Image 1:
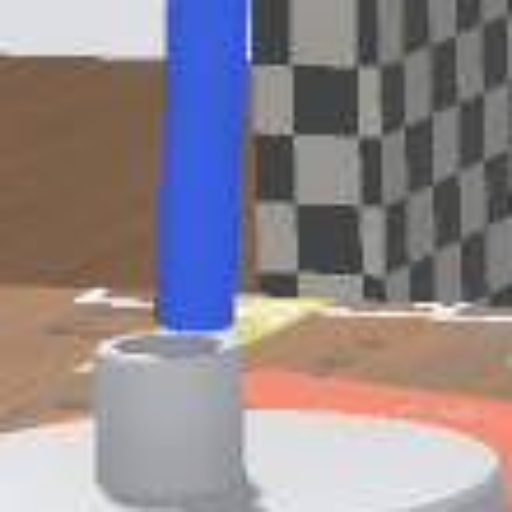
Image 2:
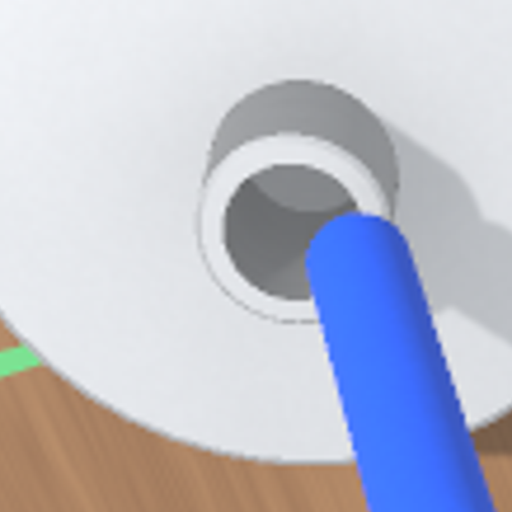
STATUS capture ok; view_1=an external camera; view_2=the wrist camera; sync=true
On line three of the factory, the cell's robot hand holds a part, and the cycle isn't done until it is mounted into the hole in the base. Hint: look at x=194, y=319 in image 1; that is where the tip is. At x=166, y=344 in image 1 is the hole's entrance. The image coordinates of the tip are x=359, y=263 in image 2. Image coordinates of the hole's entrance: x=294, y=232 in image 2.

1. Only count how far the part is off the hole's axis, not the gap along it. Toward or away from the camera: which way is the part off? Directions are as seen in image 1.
Toward the camera

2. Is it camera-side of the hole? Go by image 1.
Yes.
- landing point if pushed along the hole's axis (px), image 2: x=360, y=248
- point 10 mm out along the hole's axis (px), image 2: x=284, y=287

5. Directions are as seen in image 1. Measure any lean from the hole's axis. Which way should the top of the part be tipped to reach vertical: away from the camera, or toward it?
away

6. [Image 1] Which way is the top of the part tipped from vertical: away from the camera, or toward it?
toward
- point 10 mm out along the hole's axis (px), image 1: x=162, y=227

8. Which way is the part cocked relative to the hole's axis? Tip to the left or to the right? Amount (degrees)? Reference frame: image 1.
left, 4 degrees

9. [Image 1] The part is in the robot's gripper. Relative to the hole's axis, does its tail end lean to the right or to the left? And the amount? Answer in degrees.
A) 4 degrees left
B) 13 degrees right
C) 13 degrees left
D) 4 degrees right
D
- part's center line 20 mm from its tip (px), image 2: x=399, y=400
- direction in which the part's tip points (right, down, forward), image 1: [0.00, 0.91, 0.40]
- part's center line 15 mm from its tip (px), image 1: x=201, y=149
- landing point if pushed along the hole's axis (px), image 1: x=195, y=351

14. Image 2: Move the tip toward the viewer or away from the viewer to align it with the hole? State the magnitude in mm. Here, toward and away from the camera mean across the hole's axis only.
toward, 0.3 mm

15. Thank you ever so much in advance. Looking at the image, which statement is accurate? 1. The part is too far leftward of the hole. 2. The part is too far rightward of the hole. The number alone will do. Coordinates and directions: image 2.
2

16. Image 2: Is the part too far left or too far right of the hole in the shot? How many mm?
Right, 4.3 mm
